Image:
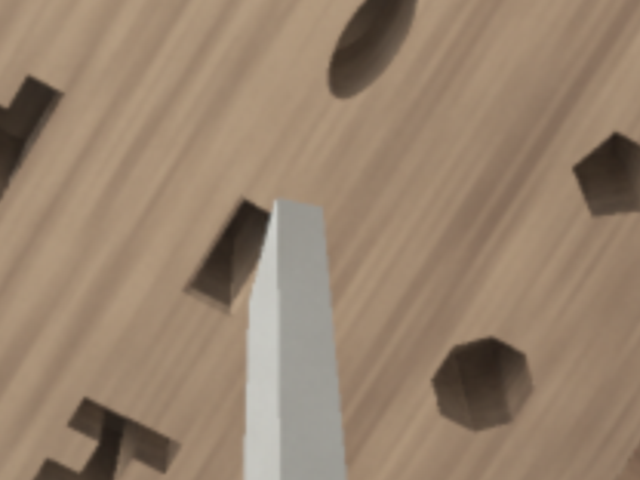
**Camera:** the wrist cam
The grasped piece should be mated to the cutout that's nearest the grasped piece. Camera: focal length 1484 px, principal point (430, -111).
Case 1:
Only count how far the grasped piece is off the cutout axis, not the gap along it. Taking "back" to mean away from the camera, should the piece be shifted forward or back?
back

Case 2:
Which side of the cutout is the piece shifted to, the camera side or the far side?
The camera side, 8.1 mm.

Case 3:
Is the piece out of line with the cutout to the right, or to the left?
right

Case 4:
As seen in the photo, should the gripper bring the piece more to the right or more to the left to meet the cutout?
It should bring it more to the left.

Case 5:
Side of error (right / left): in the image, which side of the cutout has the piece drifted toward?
Right

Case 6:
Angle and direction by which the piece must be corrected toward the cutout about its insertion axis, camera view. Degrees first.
17° clockwise
